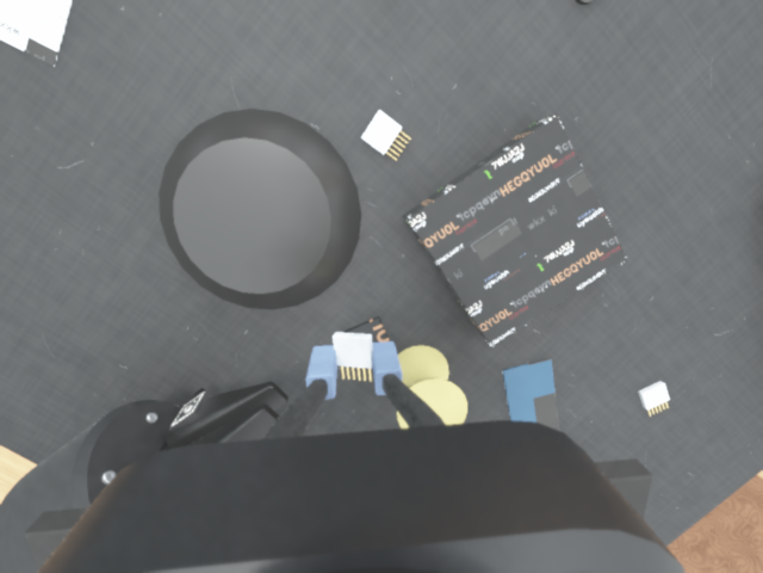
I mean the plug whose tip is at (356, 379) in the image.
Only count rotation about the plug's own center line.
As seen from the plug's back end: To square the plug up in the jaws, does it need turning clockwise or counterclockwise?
Counterclockwise
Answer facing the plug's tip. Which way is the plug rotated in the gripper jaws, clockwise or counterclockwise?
Counterclockwise
